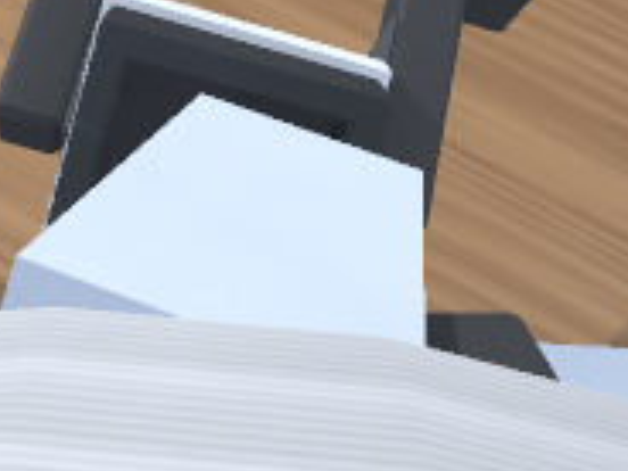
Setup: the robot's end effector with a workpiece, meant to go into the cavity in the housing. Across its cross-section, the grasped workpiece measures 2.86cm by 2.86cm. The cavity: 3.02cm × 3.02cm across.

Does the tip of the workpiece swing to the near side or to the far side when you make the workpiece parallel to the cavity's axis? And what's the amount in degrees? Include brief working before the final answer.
Tip at (274,237)
20 mm back along its center line: (251,289)
If it were straight, that would be at (280,297)
The difference has a component of 7.5 px to the near side
At about 8.73 px/mm, that's 7.5 / 8.73 = 0.9 mm
Its back end leans asin(0.9 / 20) = 3° that way, so its tip points to the far side
=> near side, 3°
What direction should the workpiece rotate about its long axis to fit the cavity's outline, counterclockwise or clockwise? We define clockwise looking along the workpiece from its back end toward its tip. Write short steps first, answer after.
Across its tip, its midline runs from (168,198) to (383,276)
Matched to the cavity, that would run from (167,201) to (384,273)
So it's rolled about 2° clockwise
=> counterclockwise
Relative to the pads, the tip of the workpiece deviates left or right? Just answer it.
right
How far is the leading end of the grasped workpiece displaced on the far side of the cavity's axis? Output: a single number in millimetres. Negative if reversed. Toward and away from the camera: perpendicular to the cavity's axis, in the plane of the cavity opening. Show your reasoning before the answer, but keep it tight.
Tip at (274,237), cavity at (206,201)
Gap along the axis ≈ 11.1 mm
Pushed straight in, it lands at (271,210)
Its miss has a component of 9.3 px to the far side
Scale that way ≈ 7.12 px/mm
Offset = 9.3 / 7.12 = 1.3 mm
=> 1.3
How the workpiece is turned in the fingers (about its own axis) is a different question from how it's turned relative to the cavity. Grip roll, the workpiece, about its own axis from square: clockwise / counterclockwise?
clockwise
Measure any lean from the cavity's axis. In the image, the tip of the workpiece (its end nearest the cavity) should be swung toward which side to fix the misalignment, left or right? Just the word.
left
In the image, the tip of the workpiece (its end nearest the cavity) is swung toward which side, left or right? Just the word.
right
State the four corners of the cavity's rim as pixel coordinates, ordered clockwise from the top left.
(127,64), (347,126), (282,331), (70,273)
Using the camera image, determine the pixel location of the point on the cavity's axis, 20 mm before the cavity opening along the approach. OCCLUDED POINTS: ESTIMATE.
(202,251)
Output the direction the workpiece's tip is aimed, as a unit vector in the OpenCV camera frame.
[0.17, -0.16, 0.97]
